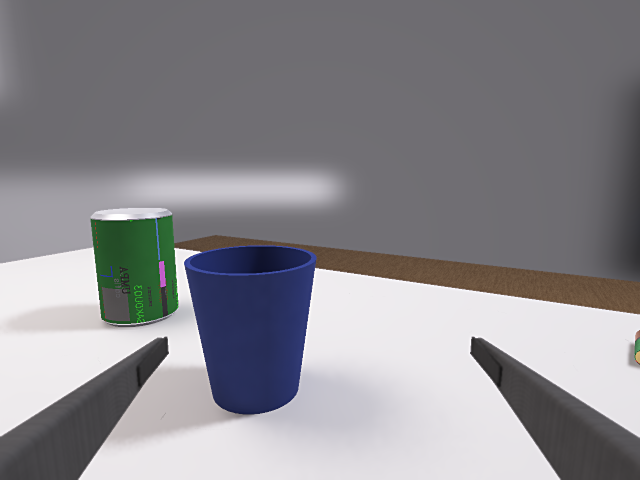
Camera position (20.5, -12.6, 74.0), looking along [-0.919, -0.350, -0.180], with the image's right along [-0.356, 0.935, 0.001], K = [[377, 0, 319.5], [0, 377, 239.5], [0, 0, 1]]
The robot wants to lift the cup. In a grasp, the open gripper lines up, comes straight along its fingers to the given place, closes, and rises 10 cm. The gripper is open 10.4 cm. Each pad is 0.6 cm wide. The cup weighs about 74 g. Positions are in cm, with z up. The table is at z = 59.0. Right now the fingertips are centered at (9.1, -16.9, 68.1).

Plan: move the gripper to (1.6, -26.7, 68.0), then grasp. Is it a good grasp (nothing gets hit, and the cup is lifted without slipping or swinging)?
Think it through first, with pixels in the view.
Open fingertips: (130, 268) and (298, 268)
Their height above the table: 9.0 cm
Way in: a finger hits the cup at (297, 268).
Answer: No
